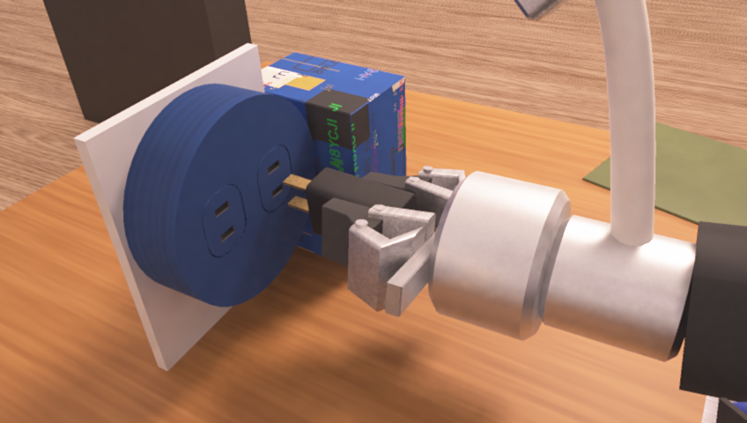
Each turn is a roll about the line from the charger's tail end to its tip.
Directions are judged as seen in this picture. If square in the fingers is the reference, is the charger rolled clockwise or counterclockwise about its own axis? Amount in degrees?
15° counterclockwise
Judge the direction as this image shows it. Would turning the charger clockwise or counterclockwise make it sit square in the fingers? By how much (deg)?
15° clockwise
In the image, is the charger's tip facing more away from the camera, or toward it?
away
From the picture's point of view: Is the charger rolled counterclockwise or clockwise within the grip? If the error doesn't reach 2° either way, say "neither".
counterclockwise
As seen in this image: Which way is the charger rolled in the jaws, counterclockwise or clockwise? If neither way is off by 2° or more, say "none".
counterclockwise
